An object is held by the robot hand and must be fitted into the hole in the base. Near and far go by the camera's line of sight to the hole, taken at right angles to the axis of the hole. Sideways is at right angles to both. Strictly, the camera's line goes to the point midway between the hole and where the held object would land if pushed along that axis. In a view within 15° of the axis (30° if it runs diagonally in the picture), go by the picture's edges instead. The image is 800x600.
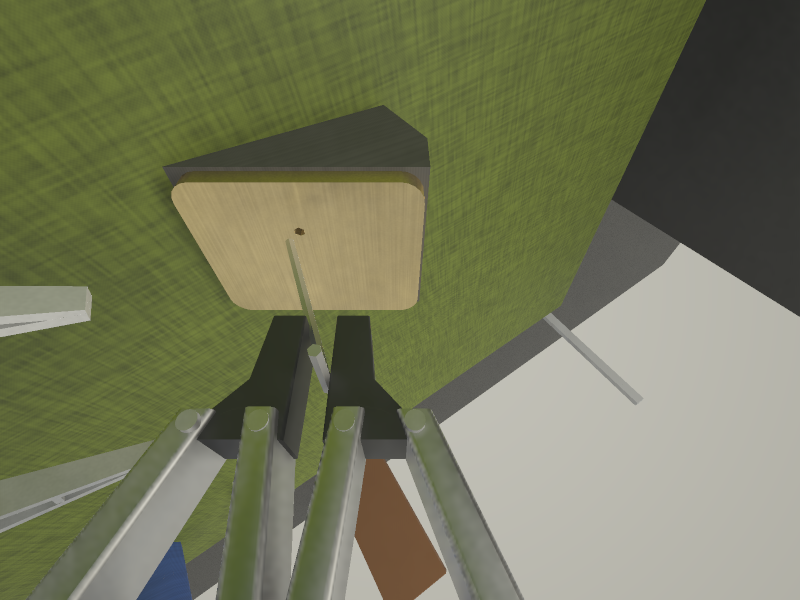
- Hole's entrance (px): x=299, y=231
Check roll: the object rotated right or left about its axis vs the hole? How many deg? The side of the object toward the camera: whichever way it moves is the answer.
Can't tell exactly from this view: probably between 23° left and 14° right. I'd look again from closer, or from another side.
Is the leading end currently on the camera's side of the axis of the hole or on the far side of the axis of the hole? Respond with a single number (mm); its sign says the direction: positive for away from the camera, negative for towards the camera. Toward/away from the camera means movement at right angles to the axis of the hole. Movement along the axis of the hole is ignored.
-4.1
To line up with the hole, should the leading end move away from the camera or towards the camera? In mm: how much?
Away, 4.1 mm
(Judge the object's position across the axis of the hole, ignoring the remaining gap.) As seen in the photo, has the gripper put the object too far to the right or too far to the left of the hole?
It has put it too far to the left.
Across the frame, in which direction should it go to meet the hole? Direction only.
right
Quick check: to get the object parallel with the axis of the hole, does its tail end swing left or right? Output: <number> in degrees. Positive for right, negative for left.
-19
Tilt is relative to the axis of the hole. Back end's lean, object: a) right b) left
a
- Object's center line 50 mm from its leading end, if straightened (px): x=253, y=377
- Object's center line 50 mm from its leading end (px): x=323, y=368
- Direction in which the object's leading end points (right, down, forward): [-0.35, -0.75, 0.57]
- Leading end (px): x=289, y=241
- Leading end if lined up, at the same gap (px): x=294, y=251
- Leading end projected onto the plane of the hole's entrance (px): x=294, y=222
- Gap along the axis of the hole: 9.9 mm
